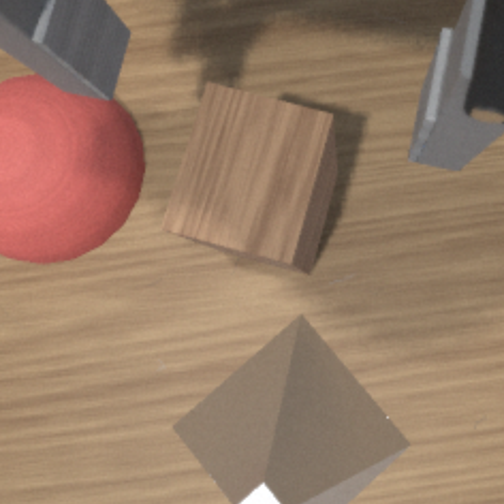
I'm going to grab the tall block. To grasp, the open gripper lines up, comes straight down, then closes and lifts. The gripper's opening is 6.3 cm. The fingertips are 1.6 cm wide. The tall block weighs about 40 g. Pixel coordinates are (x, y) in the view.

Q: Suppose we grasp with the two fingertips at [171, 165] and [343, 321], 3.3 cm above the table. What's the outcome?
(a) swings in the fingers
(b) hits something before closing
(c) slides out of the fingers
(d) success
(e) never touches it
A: d
